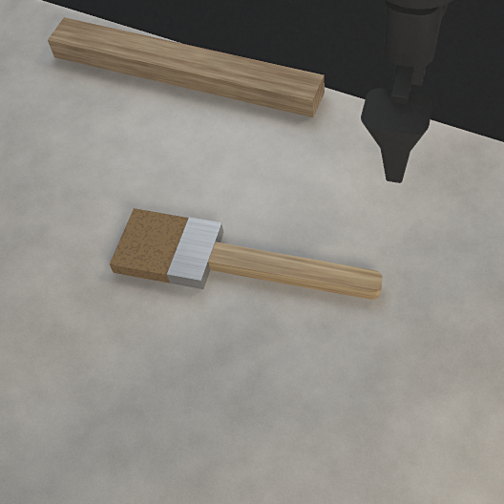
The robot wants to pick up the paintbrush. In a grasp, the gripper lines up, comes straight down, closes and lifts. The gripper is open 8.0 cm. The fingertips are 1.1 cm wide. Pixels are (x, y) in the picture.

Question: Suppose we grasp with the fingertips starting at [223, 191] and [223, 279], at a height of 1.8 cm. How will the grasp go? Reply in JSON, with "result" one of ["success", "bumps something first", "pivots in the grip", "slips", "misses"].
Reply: {"result": "misses"}
